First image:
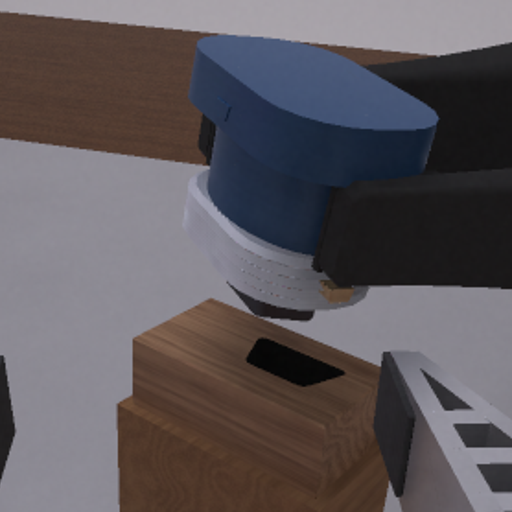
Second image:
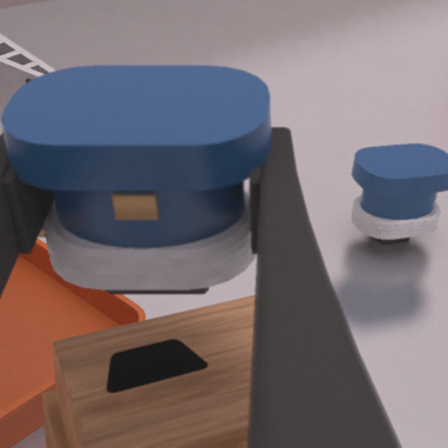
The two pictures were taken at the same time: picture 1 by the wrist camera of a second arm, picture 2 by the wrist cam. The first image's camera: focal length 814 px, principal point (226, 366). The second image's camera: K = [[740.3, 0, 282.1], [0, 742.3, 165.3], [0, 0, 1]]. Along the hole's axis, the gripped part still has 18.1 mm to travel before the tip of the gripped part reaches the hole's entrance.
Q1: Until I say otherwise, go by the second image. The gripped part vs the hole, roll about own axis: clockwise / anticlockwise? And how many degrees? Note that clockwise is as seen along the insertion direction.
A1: Clockwise, 26 degrees
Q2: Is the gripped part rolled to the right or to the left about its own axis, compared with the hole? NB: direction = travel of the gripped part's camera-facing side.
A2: Left
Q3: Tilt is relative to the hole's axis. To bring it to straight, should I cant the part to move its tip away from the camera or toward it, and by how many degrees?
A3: Tip toward the camera, 4°
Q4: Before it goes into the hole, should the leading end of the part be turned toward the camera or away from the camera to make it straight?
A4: toward
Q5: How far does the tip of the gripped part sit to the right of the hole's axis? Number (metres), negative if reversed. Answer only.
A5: 0.0013
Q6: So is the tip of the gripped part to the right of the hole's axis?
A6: Yes
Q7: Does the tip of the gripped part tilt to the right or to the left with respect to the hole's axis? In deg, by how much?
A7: Right, 6 degrees
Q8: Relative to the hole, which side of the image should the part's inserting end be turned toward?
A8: Left
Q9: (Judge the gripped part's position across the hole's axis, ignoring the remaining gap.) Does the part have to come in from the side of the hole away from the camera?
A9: Yes
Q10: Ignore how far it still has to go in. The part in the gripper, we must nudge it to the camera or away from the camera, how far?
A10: To the camera, 7.6 mm.
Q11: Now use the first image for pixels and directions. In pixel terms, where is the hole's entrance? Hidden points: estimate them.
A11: (288, 363)
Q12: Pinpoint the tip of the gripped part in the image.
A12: (263, 295)
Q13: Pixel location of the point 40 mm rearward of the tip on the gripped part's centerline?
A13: (305, 103)
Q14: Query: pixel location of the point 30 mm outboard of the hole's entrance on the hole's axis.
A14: (301, 237)
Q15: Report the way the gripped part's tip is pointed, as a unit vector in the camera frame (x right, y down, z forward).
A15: [-0.17, 0.81, 0.56]
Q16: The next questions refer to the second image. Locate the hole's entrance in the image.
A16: (152, 362)
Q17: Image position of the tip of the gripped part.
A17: (160, 277)
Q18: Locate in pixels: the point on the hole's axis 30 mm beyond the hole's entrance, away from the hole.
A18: (154, 254)
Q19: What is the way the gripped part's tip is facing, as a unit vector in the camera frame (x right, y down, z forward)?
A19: [0.00, 0.84, 0.54]
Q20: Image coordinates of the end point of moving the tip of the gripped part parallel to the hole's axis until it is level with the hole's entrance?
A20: (158, 339)
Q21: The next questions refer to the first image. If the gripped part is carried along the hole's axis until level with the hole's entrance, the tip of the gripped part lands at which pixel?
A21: (257, 369)
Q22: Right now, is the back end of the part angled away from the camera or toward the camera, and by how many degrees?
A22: Toward the camera, 2 degrees
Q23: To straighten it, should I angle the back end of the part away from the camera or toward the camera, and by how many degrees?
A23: Away from the camera, 2 degrees
